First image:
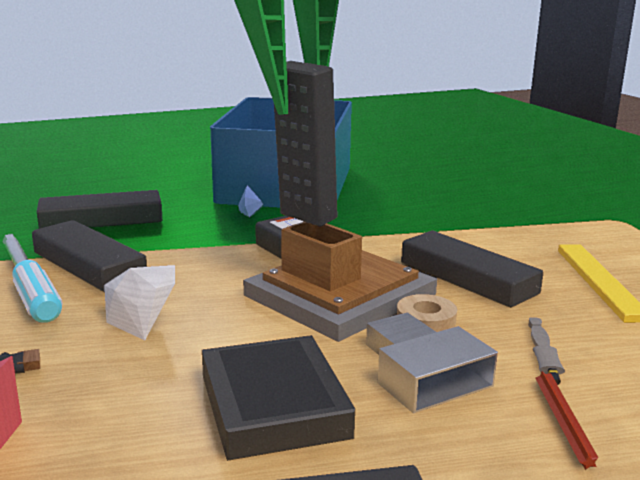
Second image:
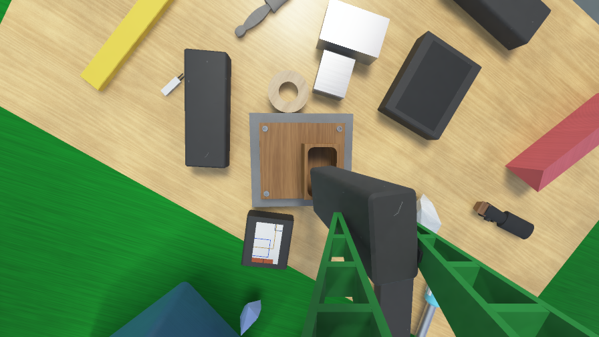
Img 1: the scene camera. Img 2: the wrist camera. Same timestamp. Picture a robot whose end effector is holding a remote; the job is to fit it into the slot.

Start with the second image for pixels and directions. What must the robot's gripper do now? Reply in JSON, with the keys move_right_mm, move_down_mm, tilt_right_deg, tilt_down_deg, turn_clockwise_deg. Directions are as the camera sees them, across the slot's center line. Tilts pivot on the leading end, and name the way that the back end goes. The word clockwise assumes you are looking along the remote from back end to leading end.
{"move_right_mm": 0.3, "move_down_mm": -12.3, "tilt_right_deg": -5, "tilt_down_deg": 1, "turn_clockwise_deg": 5}

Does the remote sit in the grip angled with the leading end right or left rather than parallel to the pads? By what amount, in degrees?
left, 9°

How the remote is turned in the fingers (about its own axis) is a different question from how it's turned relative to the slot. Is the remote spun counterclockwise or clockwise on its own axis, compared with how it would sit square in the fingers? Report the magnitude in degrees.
counterclockwise, 6°
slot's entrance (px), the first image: x=321, y=232
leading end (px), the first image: x=308, y=216
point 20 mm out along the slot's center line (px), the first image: x=321, y=203
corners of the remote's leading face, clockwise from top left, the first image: x=281, y=214, x=297, y=206, x=336, y=218, x=320, y=226
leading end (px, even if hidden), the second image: x=323, y=189
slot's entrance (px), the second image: x=322, y=172
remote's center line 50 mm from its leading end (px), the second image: x=346, y=205
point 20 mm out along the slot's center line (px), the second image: x=326, y=176
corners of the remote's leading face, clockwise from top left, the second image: x=311, y=169, x=331, y=166, x=334, y=208, x=314, y=211
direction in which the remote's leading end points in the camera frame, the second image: [-0.16, -0.13, 0.98]
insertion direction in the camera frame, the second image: [-0.07, -0.15, 0.99]
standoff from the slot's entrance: 7.8 mm
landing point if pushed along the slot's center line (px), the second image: x=321, y=187
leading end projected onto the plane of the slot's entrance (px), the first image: x=308, y=227
